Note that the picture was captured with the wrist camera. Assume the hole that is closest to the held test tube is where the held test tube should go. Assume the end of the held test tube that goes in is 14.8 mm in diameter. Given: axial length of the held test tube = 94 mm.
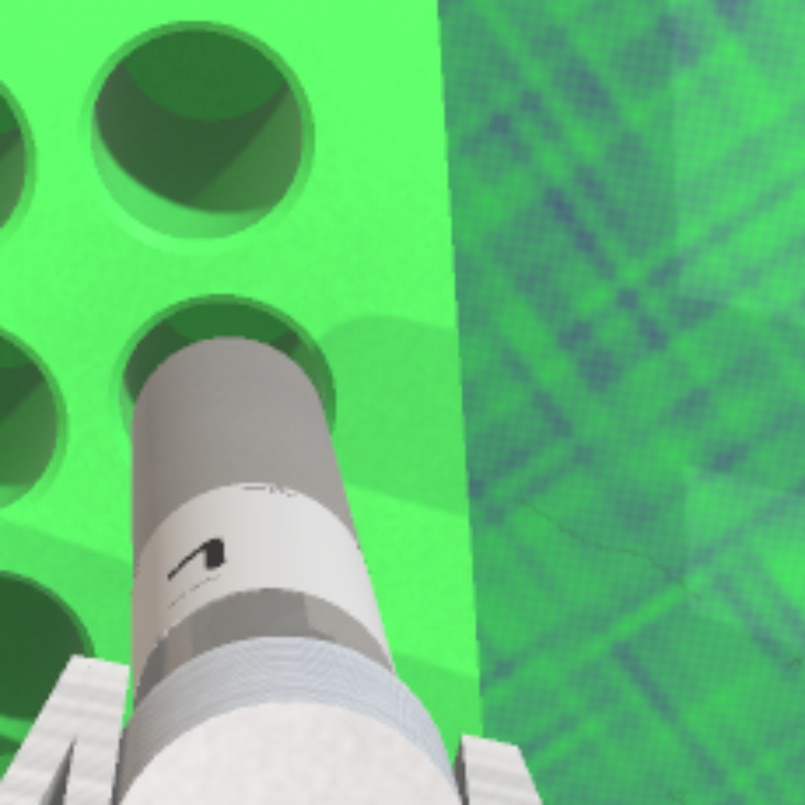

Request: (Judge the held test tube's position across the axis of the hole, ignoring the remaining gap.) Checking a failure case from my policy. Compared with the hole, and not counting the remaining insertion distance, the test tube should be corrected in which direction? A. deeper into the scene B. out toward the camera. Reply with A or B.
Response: A
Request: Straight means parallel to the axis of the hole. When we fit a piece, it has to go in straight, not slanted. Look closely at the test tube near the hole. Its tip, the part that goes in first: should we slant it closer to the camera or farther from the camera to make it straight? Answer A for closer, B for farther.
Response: A
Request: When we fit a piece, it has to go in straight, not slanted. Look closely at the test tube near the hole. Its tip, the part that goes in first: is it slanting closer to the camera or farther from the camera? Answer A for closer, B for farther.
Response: B
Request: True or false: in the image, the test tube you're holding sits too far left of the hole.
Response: False
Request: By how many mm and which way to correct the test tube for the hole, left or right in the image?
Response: 0.6 mm left
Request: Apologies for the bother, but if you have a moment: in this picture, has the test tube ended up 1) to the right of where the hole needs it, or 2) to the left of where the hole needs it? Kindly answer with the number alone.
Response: 1
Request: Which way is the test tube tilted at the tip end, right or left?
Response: Left
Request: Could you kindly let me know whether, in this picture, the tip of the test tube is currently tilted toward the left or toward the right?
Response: The tip is tilted toward the left.
